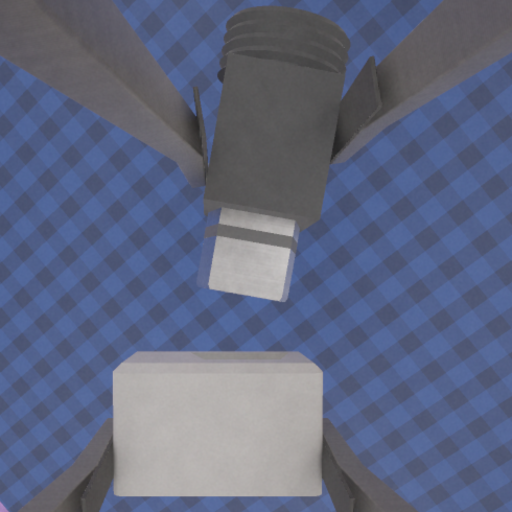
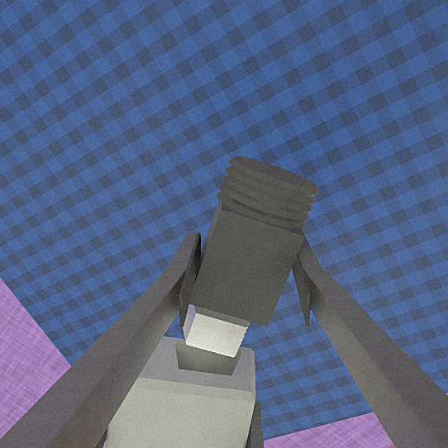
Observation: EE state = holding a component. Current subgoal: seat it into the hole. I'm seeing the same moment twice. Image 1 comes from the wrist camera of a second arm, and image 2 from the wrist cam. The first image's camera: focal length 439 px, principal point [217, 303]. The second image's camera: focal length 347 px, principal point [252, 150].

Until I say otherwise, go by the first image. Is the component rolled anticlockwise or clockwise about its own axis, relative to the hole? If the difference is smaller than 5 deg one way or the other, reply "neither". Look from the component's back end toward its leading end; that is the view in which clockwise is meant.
neither

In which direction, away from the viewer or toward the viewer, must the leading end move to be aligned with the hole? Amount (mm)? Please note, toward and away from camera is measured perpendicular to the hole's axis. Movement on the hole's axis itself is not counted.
10.2 mm away

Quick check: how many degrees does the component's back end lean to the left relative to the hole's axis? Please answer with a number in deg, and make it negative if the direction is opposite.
-9.8

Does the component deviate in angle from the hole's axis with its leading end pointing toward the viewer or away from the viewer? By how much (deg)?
0.7 deg toward
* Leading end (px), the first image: [242, 294]
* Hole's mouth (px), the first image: [240, 355]
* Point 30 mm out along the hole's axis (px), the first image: [240, 249]
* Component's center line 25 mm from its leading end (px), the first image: [259, 199]
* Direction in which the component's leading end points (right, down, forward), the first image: [-0.17, 0.99, 0.02]
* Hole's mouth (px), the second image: [207, 359]
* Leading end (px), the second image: [210, 340]
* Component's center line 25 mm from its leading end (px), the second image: [233, 282]
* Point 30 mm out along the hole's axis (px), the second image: [218, 293]
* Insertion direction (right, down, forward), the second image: [-0.17, 0.97, 0.19]
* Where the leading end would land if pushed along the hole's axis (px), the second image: [204, 380]
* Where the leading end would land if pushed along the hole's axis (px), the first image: [242, 361]
